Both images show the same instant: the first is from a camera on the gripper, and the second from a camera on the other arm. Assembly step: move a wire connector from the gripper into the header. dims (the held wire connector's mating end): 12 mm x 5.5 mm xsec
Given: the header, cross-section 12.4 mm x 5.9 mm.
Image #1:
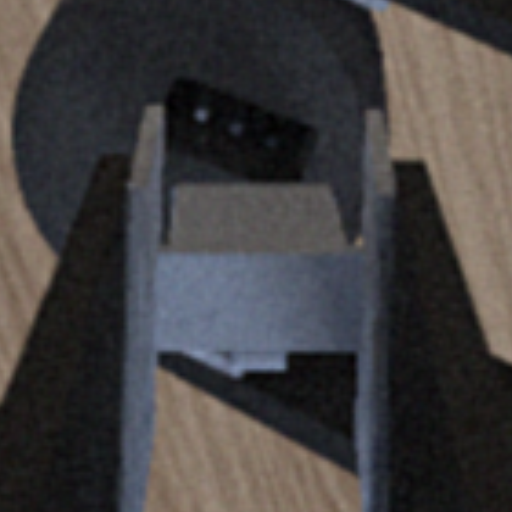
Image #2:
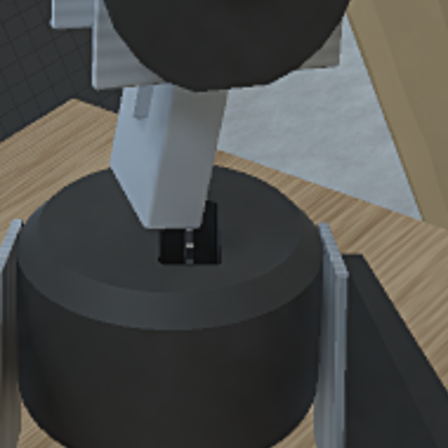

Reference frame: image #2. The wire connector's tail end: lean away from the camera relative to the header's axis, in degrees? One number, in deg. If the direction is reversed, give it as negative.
-1
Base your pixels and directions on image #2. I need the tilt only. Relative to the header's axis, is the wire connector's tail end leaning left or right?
right
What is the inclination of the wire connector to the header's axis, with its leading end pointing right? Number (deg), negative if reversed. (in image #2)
-10
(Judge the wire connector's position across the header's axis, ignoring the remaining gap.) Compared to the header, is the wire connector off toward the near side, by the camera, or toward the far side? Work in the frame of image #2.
Toward the near side, 3 mm.
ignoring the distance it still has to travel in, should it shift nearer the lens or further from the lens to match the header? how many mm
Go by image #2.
further from the lens, 3 mm
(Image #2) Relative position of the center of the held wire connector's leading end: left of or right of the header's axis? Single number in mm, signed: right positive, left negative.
-4
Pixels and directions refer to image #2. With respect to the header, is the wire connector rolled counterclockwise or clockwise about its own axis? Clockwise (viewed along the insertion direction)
counterclockwise
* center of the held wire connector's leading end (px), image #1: [252, 220]
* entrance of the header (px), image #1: [235, 135]
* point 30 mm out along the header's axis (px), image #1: [206, 325]
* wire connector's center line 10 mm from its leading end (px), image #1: [256, 260]
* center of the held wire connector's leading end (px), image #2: [152, 196]
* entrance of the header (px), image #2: [189, 231]
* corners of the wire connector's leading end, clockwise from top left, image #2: [107, 164], [159, 165], [201, 230], [144, 231]
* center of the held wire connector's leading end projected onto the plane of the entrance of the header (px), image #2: [151, 247]
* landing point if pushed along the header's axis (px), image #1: [255, 192]
